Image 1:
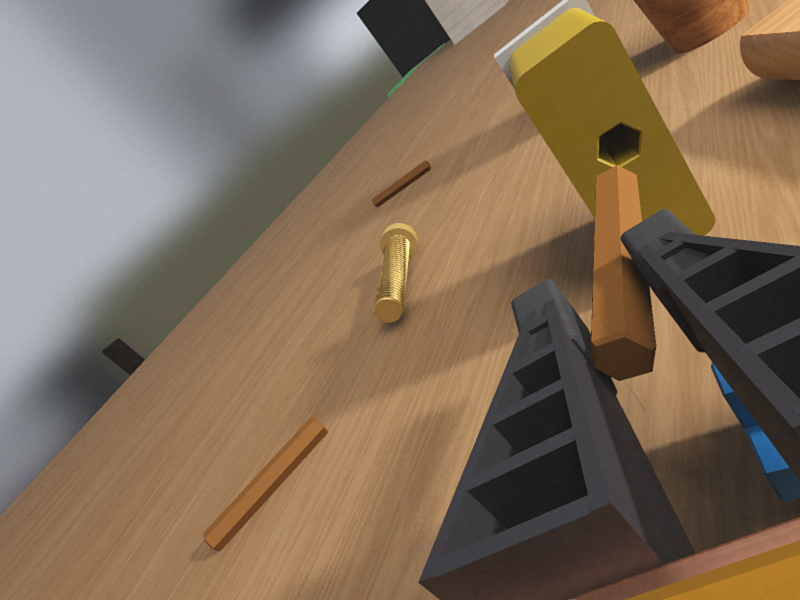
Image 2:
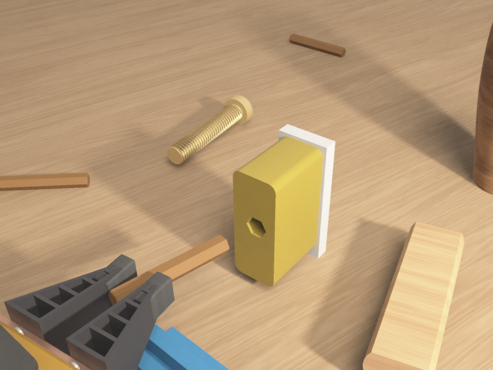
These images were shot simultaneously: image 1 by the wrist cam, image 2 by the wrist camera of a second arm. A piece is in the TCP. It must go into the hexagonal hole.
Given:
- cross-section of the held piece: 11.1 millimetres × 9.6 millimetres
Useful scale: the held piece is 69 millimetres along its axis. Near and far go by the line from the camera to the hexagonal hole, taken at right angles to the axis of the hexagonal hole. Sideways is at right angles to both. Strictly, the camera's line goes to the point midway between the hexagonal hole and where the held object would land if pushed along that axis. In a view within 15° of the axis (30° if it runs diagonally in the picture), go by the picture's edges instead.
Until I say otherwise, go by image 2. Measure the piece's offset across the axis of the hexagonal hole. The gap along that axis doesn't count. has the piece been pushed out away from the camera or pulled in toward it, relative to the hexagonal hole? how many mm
pushed out away from the camera, 4 mm
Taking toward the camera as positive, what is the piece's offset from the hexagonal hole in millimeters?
-4 mm
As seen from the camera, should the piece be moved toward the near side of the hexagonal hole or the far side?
near
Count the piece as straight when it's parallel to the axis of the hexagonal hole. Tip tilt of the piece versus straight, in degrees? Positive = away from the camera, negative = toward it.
-4°
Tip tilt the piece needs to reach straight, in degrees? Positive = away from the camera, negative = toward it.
+4°
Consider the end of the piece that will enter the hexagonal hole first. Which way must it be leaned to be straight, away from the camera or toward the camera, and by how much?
Away from the camera, 4°
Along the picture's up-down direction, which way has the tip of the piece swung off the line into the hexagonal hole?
Downward
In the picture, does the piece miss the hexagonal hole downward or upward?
It misses upward in the picture.
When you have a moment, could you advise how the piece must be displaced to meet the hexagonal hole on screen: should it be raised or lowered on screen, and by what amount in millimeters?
Lowered, 5 mm
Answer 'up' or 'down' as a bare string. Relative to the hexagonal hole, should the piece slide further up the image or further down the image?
down
